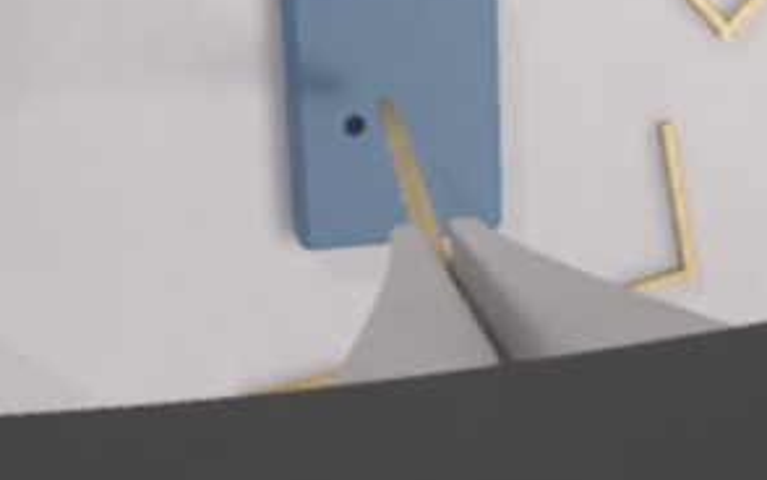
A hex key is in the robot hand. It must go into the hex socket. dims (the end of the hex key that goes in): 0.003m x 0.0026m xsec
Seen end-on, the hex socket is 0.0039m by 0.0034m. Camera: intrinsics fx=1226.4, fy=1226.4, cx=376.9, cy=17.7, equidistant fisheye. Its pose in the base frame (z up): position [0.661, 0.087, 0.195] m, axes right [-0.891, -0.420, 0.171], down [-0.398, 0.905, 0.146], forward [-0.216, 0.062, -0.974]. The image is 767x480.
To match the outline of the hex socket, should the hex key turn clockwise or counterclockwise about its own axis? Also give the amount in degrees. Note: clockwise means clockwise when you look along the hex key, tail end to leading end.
Can't tell exactly from this view: probably between 9° clockwise and 24° counterclockwise. I'd look again from closer, or from another side.
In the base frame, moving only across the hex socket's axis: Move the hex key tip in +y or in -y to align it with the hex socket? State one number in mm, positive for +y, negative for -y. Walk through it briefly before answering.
Move right ≈ -3.4 mm, along [-0.90, -0.43, 0.00]
Move down in the image ≈ 5.2 mm, along [-0.43, 0.90, 0.00]
y: -3.4 × -0.43 + 5.2 × 0.9 = 6.1 mm
So: +6.1
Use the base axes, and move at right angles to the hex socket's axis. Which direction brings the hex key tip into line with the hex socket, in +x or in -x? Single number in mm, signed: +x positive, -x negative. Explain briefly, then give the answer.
Move right ≈ -3.4 mm, along [-0.90, -0.43, 0.00]
Move down in the image ≈ 5.2 mm, along [-0.43, 0.90, 0.00]
x: -3.4 × -0.9 + 5.2 × -0.43 = 0.8 mm
So: +0.8
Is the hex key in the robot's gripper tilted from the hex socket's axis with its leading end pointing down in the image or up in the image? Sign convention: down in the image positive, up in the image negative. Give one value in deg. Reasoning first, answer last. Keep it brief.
Leading end at [384, 104]
50 mm back along its center line: [418, 207]
If it were straight, that would be at [462, 198]
The difference has a component of 7.6 px down in the image
At about 8.34 px/mm, that's 7.6 / 8.34 = 0.9 mm
Its tail end leans asin(0.9 / 50) = 1° that way, so its leading end points up in the image
So: -1
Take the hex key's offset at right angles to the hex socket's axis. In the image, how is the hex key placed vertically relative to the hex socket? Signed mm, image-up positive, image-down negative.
+5.2 mm
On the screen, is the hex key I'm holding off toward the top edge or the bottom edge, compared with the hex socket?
top
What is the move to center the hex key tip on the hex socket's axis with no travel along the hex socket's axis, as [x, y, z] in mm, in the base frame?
[0.9, 6.1, 0.0]
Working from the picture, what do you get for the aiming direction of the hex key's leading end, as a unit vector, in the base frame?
[-0.08, -0.06, -0.99]
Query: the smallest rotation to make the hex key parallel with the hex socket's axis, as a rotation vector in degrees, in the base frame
[3, -5, 0]
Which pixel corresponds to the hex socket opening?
[354, 125]
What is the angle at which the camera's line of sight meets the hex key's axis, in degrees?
14
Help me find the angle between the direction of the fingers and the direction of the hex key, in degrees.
0
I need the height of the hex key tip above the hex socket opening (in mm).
8.4
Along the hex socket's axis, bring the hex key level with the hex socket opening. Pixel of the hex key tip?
[375, 93]
